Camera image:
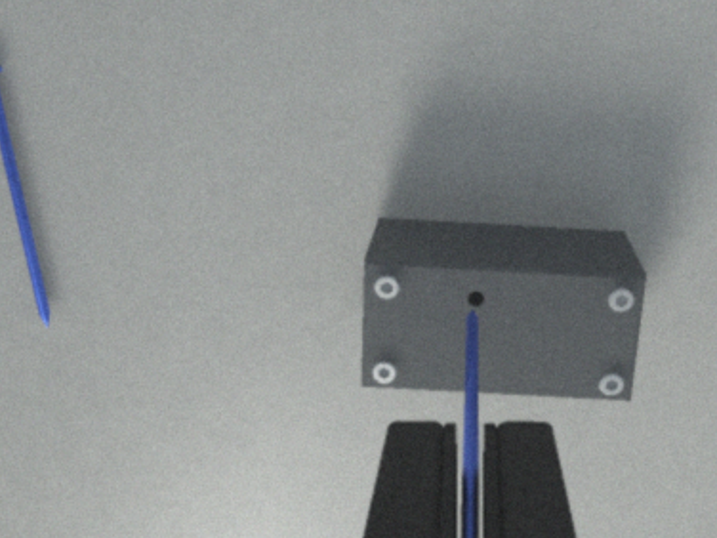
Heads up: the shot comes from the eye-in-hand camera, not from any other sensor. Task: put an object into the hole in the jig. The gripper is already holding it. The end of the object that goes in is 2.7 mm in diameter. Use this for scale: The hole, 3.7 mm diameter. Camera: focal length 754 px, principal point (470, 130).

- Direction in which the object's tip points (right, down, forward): [0.01, -0.26, 0.97]
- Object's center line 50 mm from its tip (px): (470, 466)
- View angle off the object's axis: 28°
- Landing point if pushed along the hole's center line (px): (472, 301)
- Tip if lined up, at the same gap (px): (476, 307)
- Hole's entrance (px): (476, 299)
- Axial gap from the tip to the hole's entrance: 4 mm
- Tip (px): (472, 310)
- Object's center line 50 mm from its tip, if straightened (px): (471, 464)
